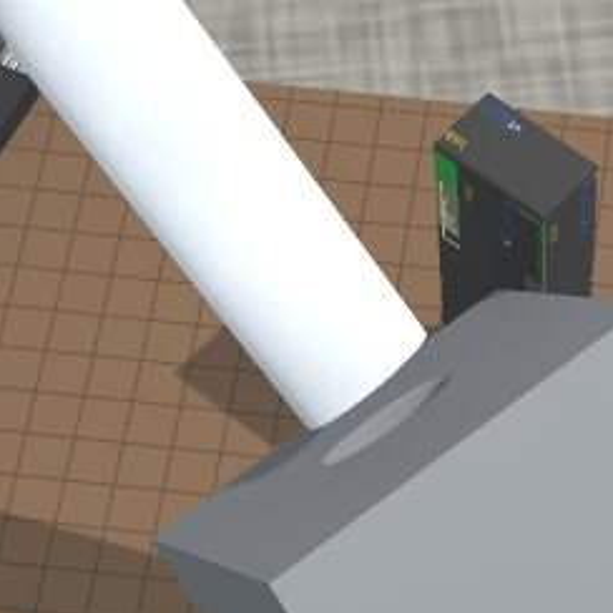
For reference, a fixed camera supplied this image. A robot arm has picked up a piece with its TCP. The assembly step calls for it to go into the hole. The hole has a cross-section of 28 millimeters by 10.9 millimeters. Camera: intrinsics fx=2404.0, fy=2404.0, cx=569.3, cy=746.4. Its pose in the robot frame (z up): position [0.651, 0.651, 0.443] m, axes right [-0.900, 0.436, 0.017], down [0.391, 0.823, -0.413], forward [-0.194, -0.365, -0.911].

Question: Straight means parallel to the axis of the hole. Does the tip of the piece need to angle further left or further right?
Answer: Further left
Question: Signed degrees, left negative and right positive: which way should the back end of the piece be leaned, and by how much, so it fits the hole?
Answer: +7°
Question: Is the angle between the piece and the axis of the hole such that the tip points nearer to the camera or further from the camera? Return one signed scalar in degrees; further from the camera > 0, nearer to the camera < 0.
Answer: +7
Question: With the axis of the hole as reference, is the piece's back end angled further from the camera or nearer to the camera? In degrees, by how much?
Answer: Nearer, 7 degrees
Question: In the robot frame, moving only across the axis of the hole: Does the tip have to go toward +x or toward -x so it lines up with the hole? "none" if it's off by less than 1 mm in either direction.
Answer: none
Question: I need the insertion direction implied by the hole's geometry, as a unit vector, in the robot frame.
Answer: [-0.19, 0.67, -0.72]
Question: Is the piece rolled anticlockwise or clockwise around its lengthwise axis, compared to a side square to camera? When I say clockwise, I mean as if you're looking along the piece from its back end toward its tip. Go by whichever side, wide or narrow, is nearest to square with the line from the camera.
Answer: Anticlockwise
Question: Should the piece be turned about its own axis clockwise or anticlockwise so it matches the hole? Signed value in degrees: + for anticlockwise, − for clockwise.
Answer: +11
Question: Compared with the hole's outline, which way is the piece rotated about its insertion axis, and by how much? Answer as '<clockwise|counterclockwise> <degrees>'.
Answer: clockwise 11
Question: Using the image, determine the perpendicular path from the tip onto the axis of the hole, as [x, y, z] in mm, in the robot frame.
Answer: [0.3, -0.6, -0.6]
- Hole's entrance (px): (387, 419)
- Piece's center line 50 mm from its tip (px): (199, 160)
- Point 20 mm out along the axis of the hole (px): (332, 325)
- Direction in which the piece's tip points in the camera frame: [0.52, 0.66, 0.54]
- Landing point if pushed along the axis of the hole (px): (389, 419)
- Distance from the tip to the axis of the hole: 1 mm
